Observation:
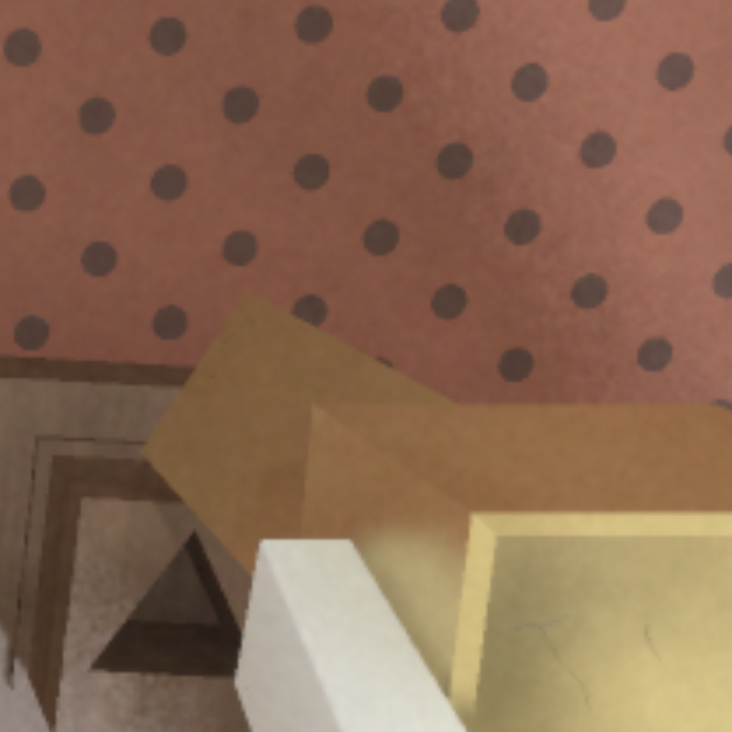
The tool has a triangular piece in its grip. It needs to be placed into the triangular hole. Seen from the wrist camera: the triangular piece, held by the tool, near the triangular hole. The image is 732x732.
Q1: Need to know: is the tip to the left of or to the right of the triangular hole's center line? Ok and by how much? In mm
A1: Right, 2 mm
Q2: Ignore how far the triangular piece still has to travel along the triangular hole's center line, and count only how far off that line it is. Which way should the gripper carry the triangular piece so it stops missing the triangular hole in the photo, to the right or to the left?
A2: It should carry it to the left.
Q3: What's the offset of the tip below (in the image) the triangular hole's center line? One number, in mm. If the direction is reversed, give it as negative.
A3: -30
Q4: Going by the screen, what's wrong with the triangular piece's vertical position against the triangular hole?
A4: It's high
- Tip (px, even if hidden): (235, 397)
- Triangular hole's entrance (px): (181, 627)
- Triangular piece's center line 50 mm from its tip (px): (411, 533)
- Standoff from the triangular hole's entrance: 6 mm
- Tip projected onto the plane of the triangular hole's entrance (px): (219, 384)
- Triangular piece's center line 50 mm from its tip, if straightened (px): (411, 533)
